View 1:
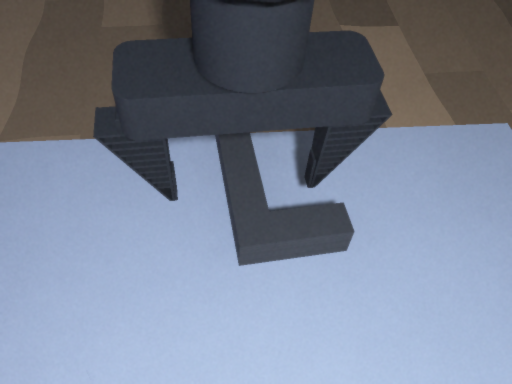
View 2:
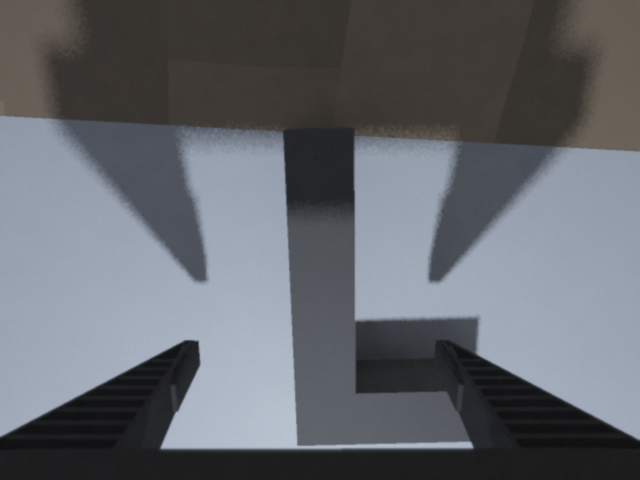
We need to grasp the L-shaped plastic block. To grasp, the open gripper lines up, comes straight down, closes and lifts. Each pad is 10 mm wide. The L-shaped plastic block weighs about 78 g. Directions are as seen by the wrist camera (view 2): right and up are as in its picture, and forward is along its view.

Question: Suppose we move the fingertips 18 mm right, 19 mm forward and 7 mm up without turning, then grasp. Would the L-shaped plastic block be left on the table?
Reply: No.
